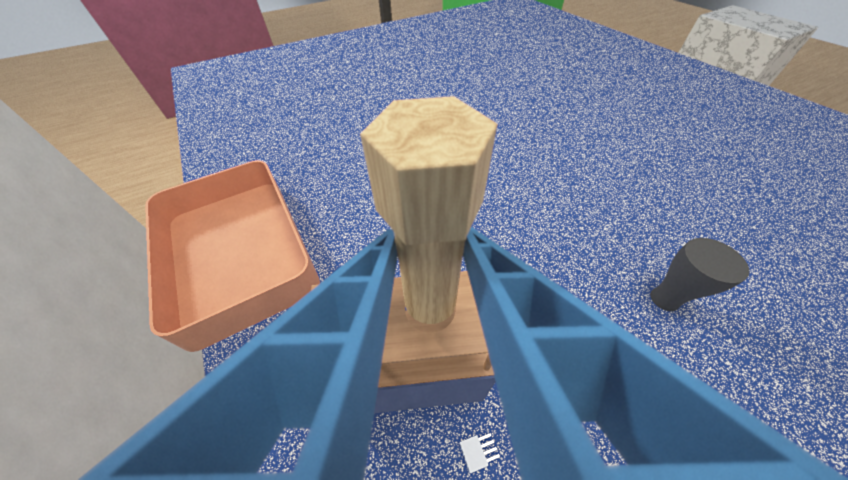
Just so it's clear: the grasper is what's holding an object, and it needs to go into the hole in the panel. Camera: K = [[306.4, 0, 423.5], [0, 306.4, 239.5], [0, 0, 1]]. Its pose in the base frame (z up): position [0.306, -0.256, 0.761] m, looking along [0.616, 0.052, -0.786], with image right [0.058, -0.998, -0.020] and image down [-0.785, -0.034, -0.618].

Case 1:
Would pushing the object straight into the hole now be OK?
Yes. It's lined up and straight, so guide it straight in.
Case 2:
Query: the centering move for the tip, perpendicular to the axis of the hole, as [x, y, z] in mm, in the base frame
[-0.1, 0.2, 0.0]
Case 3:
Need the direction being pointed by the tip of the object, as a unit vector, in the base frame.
[0.00, 0.00, -1.00]
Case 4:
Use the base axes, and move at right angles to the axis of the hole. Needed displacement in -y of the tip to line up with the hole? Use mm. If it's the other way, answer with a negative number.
-0.2
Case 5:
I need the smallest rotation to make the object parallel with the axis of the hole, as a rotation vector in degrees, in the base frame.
[0, 0, 0]
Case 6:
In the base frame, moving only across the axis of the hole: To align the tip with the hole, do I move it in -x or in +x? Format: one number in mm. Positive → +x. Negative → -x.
-0.1
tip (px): [430, 299]
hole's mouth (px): [430, 308]
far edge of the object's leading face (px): [430, 277]
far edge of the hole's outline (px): [430, 286]
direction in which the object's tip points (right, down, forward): [0.02, 0.62, 0.79]
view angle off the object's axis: 27 deg
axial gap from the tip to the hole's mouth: 11.6 mm
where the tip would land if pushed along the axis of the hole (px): [430, 308]
